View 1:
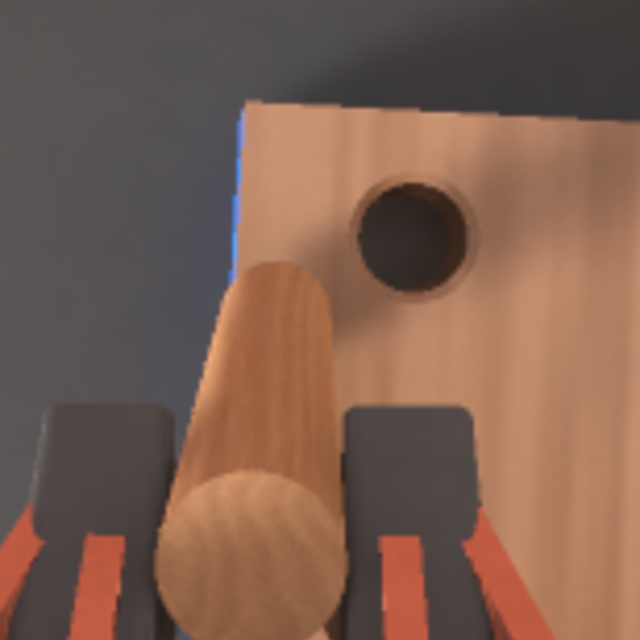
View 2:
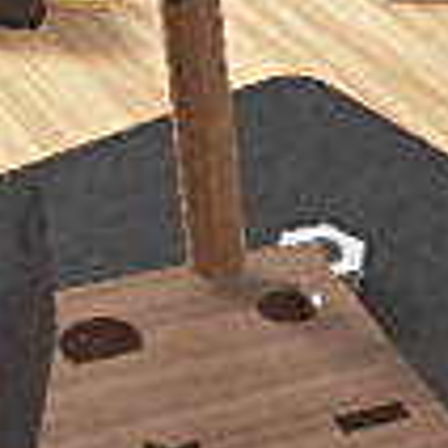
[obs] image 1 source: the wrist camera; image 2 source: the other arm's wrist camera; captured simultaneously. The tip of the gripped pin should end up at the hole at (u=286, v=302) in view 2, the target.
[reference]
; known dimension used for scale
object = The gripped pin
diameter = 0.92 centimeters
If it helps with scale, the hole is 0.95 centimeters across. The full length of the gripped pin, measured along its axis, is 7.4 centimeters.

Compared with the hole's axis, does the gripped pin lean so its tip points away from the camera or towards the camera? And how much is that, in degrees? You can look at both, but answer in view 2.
4° away
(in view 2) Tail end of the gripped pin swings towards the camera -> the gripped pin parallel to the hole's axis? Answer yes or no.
no
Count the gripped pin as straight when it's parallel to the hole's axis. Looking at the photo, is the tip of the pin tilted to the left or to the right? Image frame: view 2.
To the right.
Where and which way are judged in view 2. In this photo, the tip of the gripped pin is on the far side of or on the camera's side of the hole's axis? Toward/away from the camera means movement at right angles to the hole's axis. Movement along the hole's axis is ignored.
far side
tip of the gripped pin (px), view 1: (276, 314)
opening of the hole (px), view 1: (413, 237)
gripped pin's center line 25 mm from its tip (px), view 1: (270, 371)
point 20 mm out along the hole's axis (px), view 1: (425, 233)
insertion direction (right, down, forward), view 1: [0.02, 0.03, 1.00]
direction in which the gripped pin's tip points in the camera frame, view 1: [0.02, -0.11, 0.99]
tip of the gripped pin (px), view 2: (217, 260)
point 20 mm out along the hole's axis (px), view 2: (294, 194)
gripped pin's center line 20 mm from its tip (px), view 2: (206, 158)
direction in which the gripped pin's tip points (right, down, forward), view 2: [0.06, 0.86, 0.50]
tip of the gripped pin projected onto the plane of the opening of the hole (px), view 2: (217, 272)
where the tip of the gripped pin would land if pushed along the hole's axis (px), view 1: (276, 314)
